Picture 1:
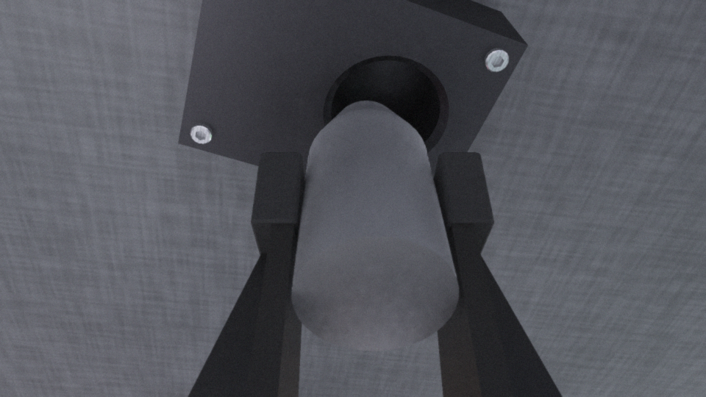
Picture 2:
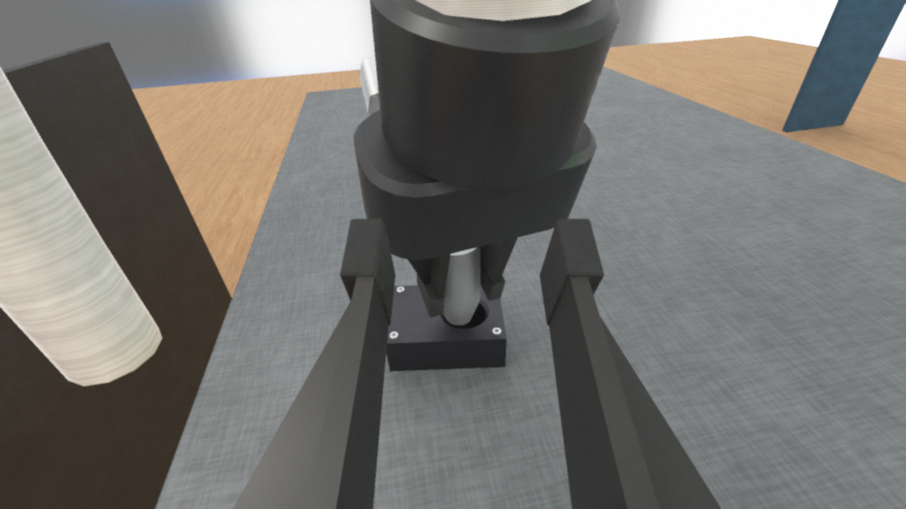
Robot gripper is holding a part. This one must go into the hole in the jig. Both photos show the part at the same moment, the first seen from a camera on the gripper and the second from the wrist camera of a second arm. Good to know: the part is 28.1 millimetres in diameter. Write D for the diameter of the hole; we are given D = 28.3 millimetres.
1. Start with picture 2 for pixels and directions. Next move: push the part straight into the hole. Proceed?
Not yet. Move the part 3.7 mm to the right and 5.1 mm further from the camera. Then guide it straight in.
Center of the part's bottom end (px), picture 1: [365, 129]
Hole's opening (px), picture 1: [385, 116]
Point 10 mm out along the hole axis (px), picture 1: [388, 135]
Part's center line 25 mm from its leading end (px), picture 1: [368, 184]
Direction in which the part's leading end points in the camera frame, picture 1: [0.00, -0.60, 0.80]
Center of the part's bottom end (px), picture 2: [458, 316]
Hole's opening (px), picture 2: [464, 310]
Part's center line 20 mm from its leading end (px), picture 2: [457, 292]
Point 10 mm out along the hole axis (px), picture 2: [463, 299]
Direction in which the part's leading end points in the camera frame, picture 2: [0.04, 0.81, 0.58]
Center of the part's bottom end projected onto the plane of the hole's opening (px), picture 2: [458, 316]
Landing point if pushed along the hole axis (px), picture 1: [365, 128]
